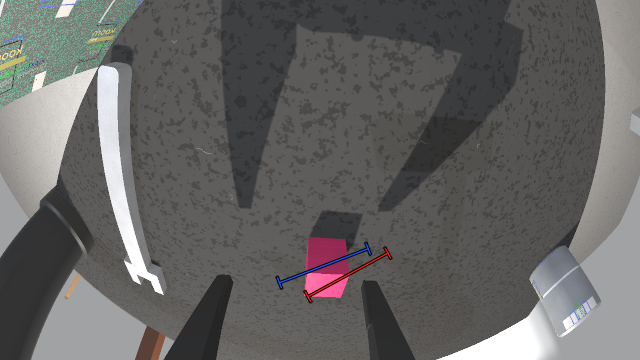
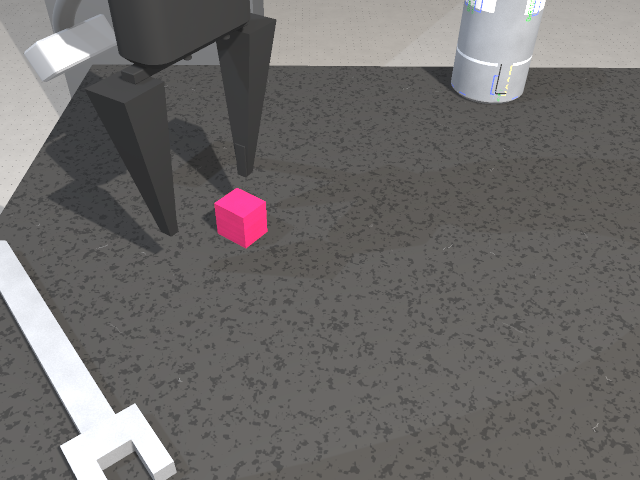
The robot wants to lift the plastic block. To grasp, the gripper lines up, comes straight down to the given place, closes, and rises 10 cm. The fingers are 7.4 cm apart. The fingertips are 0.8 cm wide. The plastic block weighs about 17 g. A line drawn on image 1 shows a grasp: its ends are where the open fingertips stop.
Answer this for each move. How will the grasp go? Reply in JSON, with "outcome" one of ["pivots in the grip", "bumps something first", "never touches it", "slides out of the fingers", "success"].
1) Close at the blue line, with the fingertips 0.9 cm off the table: {"outcome": "success"}
